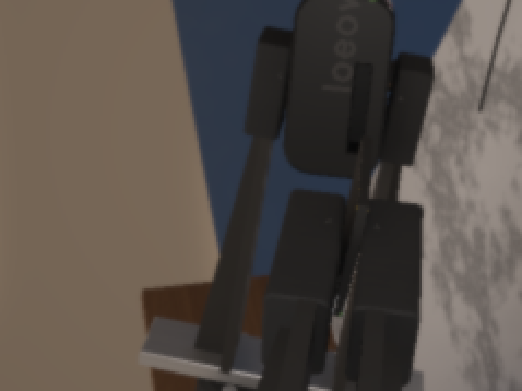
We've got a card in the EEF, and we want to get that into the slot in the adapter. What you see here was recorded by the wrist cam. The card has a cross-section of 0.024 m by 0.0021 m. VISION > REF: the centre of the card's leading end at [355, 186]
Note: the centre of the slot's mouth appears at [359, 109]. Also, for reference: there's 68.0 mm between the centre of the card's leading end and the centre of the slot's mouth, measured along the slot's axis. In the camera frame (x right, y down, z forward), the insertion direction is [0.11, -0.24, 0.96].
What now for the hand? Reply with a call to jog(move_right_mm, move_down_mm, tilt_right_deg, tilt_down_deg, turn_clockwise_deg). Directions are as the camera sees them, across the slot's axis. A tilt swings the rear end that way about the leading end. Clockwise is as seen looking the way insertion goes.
jog(-0.9, -1.7, 0, -9, -6)
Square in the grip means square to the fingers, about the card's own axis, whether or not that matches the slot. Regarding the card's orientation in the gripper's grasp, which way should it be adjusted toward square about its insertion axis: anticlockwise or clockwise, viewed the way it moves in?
Anticlockwise
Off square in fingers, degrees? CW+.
+6°
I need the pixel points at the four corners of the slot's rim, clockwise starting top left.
[356, 64], [371, 65], [361, 153], [347, 151]
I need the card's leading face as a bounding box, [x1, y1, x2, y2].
[339, 135, 372, 234]
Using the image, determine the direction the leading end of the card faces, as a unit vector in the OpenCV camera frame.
[0.10, -0.38, 0.92]
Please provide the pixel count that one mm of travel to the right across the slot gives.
3.4
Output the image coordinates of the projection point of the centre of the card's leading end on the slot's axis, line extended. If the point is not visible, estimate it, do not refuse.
[351, 178]
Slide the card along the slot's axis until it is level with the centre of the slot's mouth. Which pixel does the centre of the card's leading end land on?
[362, 115]
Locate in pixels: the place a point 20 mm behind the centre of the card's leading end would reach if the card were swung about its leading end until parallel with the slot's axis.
[352, 217]
